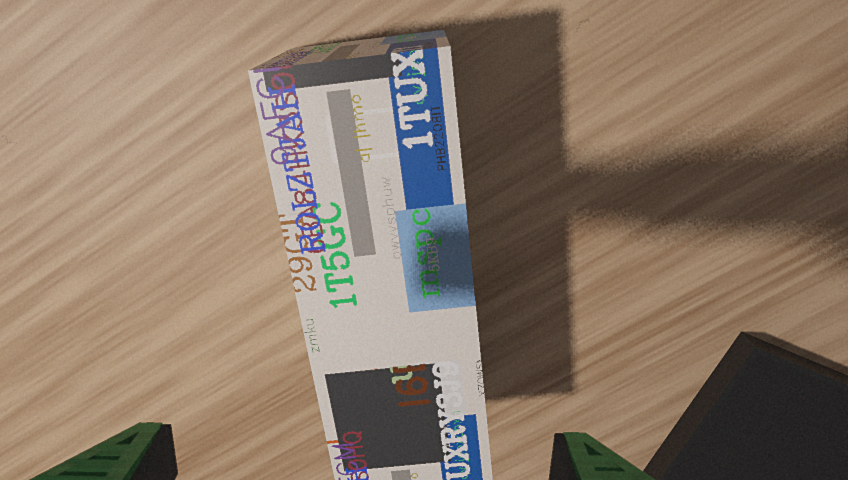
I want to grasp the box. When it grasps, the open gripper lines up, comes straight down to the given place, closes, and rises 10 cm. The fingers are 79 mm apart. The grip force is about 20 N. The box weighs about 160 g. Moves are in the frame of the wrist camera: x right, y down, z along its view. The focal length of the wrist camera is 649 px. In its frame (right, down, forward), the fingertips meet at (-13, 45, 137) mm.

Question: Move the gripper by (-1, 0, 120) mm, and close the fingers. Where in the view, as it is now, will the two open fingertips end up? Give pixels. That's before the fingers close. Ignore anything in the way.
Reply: (289, 349) and (488, 354)

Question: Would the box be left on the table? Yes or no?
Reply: No
